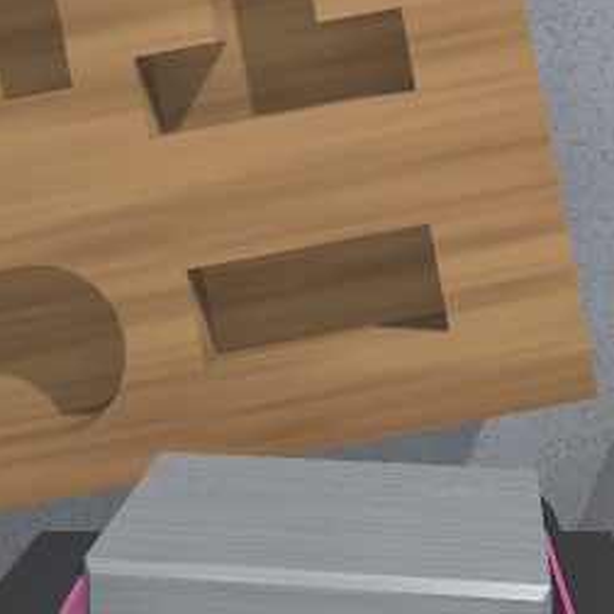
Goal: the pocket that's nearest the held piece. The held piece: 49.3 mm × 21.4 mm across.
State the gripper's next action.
Tilt the held piece's back end 6 degrees right, pivoting on its leading end. Roll it 11 degrees counterclockwise, as seen from its back end. Shift the held piece 10 mm left and 10 mm to the near side. Then push it straight in.
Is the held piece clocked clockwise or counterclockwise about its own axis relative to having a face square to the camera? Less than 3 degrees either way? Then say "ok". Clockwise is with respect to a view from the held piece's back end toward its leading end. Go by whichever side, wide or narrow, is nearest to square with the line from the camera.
counterclockwise
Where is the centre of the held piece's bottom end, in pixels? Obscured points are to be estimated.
(346,538)
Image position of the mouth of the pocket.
(317,300)
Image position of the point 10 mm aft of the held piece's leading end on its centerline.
(334,584)
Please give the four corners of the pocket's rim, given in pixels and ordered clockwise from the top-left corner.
(185,269), (429,223), (449,331), (206,377)
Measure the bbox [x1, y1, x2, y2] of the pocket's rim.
[185, 223, 449, 377]
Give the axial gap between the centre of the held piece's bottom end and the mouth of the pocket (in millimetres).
67 mm
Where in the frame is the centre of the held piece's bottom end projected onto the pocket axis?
(282,447)
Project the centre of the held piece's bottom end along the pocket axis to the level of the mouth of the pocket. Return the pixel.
(358,359)
